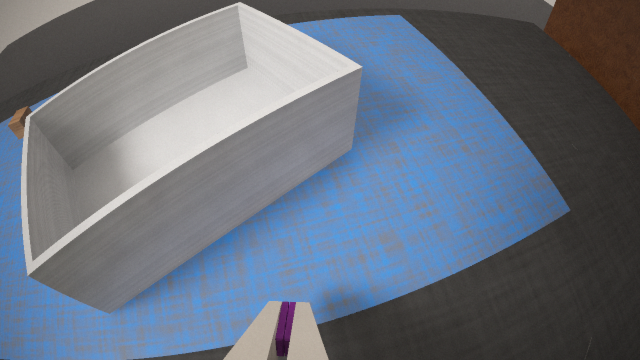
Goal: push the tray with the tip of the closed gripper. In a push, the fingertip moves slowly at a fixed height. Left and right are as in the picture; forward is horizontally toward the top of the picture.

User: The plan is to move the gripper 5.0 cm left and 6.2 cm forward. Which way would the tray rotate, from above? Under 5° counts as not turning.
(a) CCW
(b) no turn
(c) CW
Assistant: b

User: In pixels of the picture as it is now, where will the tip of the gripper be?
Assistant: (194, 171)
